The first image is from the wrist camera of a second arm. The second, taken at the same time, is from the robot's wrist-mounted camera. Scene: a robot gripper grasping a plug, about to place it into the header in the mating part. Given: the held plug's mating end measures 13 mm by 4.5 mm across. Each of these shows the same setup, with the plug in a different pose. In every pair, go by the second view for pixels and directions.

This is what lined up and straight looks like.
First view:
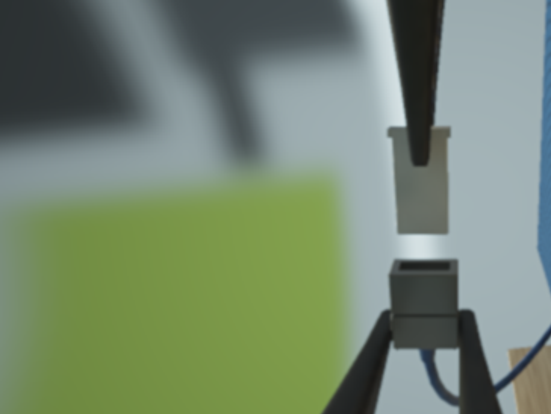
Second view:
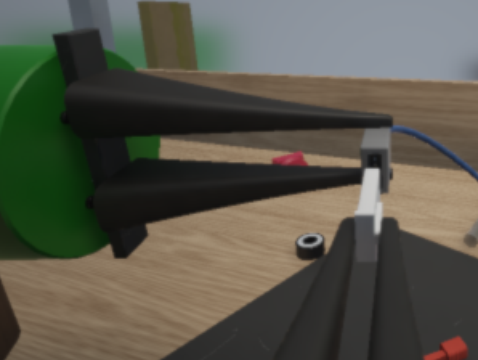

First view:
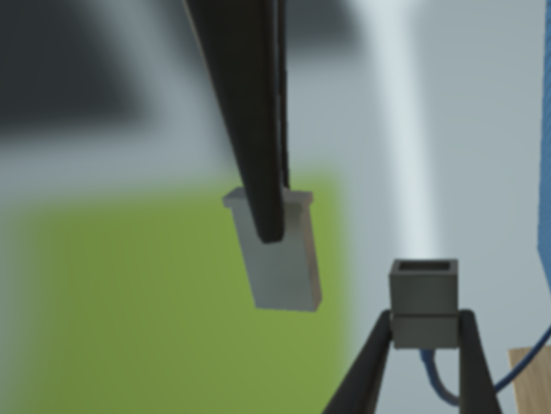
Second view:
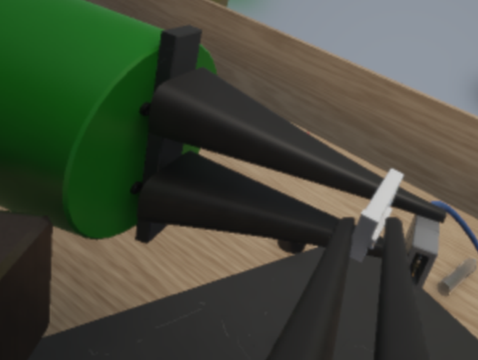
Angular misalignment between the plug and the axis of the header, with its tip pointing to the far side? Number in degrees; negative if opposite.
-2
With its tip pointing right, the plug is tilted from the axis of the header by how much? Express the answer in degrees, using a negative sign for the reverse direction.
8
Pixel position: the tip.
(390, 186)

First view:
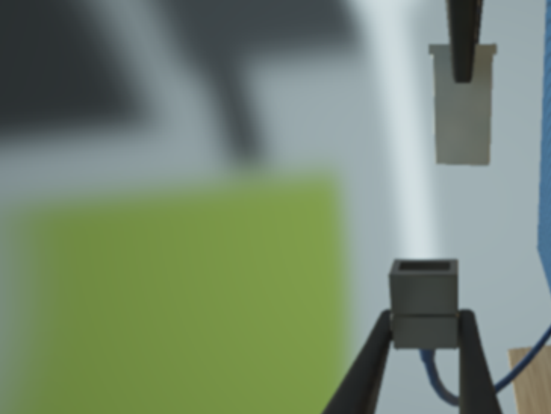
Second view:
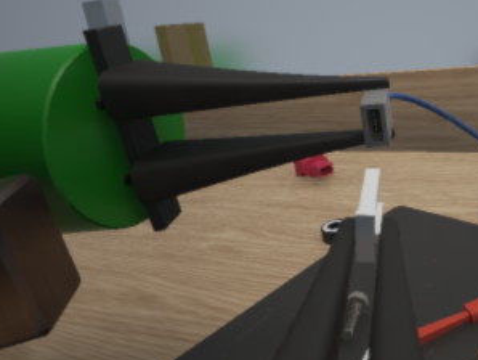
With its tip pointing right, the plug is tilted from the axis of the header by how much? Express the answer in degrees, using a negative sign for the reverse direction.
-1
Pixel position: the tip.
(372, 186)

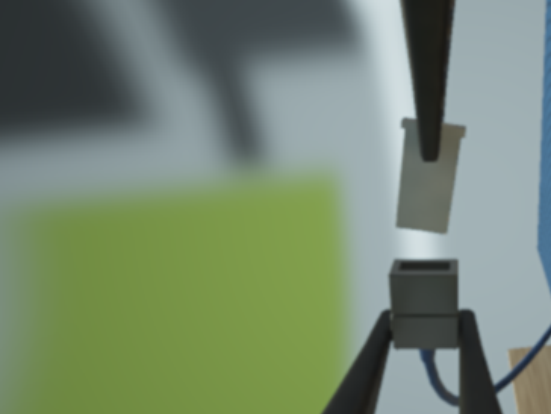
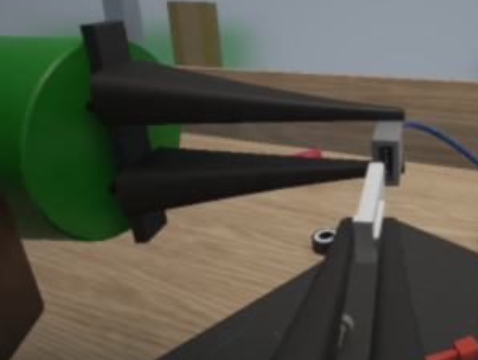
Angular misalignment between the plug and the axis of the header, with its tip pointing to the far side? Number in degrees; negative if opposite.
-8
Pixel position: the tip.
(377, 179)

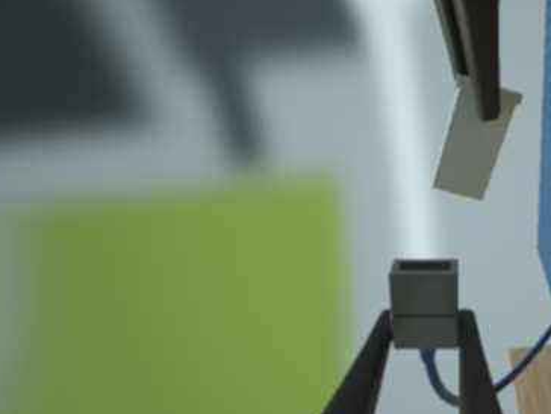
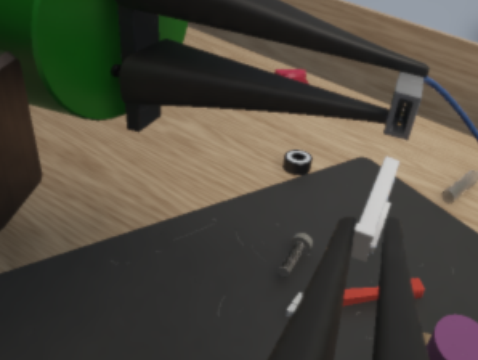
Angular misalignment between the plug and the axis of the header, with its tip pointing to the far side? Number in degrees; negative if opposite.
-16
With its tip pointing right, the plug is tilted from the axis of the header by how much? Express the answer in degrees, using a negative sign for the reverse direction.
7
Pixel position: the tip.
(389, 171)

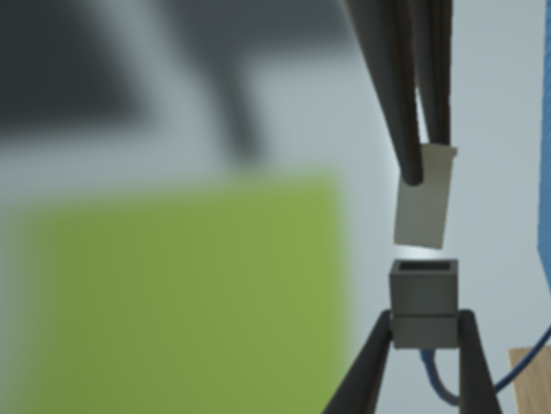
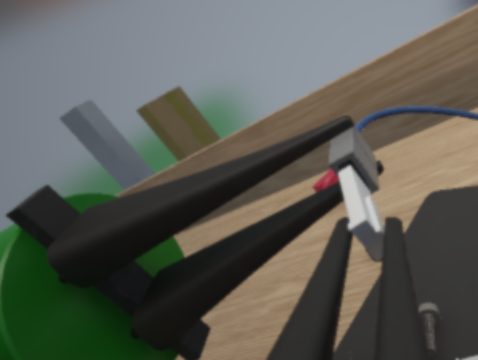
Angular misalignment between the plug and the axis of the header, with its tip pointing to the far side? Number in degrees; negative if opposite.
-3
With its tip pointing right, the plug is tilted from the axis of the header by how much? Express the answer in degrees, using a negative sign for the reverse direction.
-9
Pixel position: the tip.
(354, 182)
